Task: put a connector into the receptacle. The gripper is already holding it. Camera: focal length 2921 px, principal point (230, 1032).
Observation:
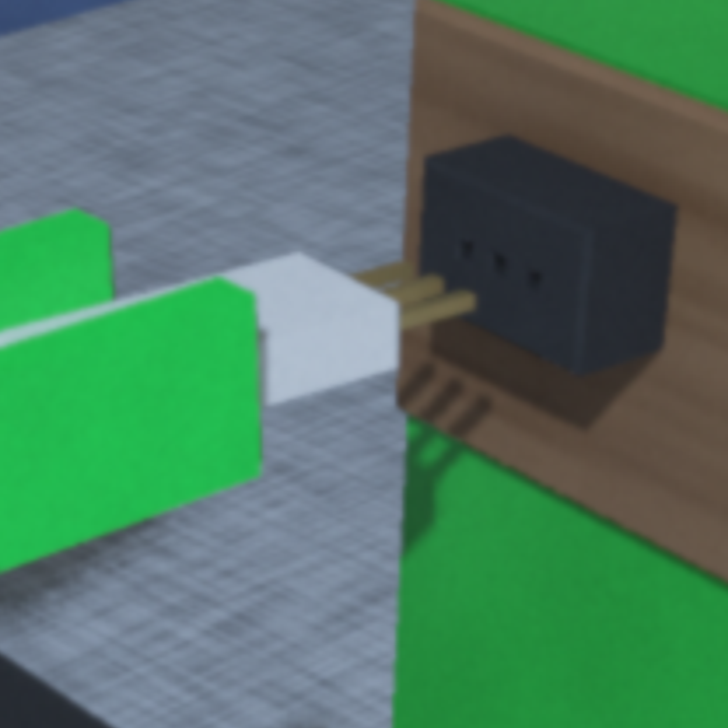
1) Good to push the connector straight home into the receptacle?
No. Tilt the connector's tail end 4° towards the camera, pivoting on its tip. Then push it straight in.
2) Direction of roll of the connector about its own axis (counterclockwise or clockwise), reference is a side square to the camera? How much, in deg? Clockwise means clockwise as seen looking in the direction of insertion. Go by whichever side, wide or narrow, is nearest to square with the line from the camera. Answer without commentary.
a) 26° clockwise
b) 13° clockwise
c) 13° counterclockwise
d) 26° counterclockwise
a
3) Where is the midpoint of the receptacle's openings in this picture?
(497, 266)
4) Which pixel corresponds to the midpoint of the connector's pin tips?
(438, 283)
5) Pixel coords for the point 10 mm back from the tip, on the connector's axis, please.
(318, 317)
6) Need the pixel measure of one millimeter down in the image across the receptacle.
14.7
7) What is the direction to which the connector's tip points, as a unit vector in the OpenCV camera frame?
[0.84, -0.34, 0.43]
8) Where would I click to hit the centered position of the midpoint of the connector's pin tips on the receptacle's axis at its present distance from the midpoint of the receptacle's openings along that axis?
(438, 283)
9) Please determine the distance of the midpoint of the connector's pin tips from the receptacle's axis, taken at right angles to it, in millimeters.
0.0 mm
